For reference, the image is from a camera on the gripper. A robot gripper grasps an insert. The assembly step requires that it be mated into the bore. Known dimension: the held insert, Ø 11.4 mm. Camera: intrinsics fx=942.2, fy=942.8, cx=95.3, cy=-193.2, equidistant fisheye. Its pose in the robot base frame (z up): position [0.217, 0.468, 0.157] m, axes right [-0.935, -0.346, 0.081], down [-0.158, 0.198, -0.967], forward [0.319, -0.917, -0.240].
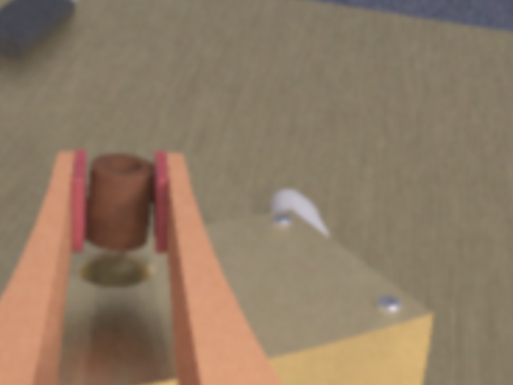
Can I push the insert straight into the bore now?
Not yet. Swing the insert's rear end 5 degrees left, pivoting on its leading end. Move the insert 3.2 mm away from the camera. Then guide it straight in.
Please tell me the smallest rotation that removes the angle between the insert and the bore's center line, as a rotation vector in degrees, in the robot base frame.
[-2, 5, 1]
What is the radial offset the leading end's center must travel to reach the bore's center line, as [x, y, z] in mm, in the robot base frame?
[1.0, -2.9, -0.8]
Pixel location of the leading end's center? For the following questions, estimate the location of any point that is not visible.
(115, 237)
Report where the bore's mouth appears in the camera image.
(114, 269)
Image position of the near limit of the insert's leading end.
(115, 251)
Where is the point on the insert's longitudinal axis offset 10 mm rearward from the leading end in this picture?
(121, 186)
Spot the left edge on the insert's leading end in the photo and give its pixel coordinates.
(83, 234)
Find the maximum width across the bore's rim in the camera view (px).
70
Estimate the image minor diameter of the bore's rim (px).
32
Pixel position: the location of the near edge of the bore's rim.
(114, 285)
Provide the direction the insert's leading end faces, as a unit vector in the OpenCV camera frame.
[-0.09, 1.00, 0.00]
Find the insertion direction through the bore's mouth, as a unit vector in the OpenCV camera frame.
[-0.01, 1.00, 0.00]
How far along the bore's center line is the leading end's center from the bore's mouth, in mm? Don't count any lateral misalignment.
8.2 mm
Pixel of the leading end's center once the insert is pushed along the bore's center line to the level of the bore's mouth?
(115, 277)
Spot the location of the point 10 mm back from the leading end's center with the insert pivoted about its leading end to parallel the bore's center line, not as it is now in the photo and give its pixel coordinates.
(116, 186)
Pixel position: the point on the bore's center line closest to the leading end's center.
(115, 229)
